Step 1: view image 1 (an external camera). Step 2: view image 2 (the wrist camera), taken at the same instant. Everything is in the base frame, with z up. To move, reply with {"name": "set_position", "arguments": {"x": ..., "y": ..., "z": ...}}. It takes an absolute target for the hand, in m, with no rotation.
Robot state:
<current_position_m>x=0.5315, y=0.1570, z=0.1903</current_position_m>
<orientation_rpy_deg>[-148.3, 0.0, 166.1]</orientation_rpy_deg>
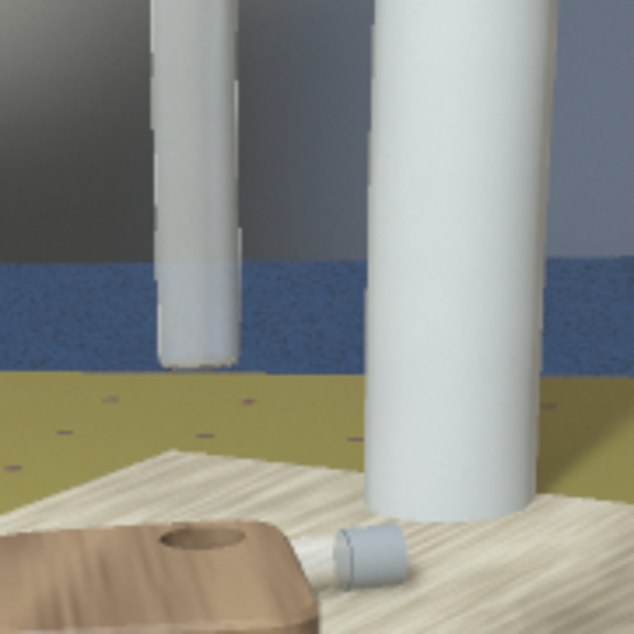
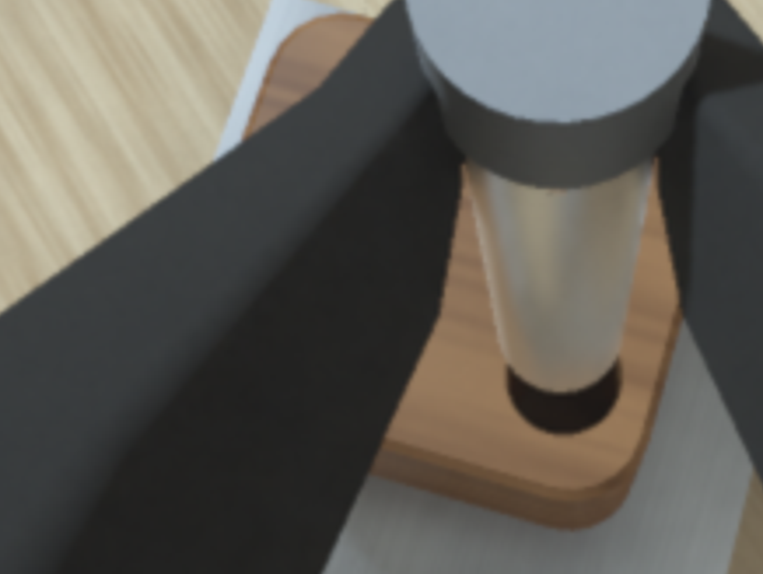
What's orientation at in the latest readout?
[-148.3, 0.0, 166.1]
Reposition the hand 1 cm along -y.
{"name": "set_position", "arguments": {"x": 0.5315, "y": 0.1470, "z": 0.1903}}
